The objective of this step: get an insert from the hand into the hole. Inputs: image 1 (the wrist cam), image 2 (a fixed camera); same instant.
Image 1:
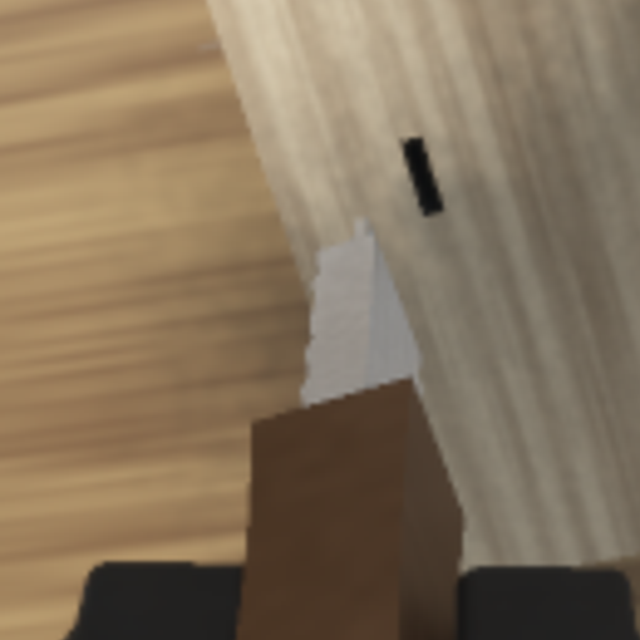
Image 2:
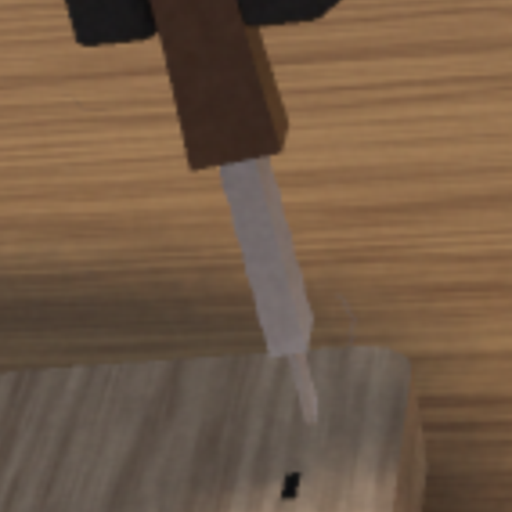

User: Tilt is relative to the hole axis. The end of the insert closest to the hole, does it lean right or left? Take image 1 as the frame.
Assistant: It leans left.
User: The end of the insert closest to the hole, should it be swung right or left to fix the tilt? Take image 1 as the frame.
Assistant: It should be swung right.
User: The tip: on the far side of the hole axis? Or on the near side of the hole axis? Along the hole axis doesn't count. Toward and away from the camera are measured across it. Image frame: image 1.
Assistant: Far side
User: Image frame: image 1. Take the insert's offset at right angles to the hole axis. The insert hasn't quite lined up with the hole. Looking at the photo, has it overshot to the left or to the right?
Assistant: It has overshot to the left.
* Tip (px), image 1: (373, 249)
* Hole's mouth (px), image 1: (422, 176)
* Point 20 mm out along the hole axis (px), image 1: (366, 339)
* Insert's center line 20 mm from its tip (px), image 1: (361, 442)
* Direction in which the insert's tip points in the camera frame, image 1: [0.01, -0.43, 0.90]
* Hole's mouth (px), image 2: (290, 486)
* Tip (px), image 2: (312, 414)
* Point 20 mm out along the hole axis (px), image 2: (251, 251)
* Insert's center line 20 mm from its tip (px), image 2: (247, 175)
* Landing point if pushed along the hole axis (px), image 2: (322, 476)
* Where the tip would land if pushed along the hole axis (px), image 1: (388, 210)
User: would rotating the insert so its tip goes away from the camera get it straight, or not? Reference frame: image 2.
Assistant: yes
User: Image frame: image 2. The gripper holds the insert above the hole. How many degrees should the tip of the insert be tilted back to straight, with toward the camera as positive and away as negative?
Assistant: -4°
